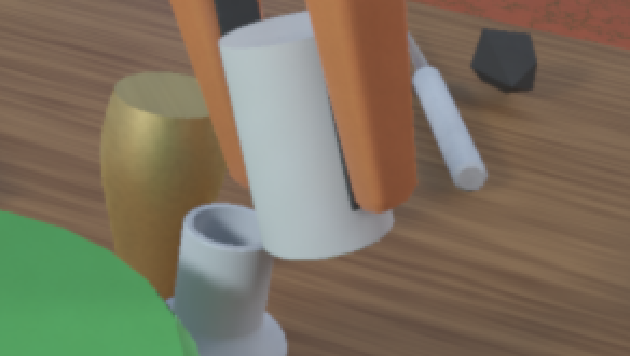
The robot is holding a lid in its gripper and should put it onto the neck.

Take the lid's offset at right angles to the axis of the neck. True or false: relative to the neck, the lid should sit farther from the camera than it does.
True

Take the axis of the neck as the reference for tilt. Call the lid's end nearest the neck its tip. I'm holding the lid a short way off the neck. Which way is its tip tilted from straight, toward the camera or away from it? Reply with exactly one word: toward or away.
toward

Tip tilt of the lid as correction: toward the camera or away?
As correction, the tip should be tilted 6° away from the camera.

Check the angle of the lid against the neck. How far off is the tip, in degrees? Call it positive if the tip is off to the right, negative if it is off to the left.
+20°

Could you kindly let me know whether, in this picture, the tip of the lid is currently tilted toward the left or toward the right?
The tip is tilted toward the right.
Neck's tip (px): (231, 225)
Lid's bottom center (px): (327, 232)
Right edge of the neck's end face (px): (277, 234)
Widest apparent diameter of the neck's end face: 94 px
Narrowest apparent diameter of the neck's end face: 45 px
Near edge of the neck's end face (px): (225, 248)
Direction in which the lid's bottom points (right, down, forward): [0.21, 0.96, 0.20]
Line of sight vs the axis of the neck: 62°
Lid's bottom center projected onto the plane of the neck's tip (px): (323, 259)
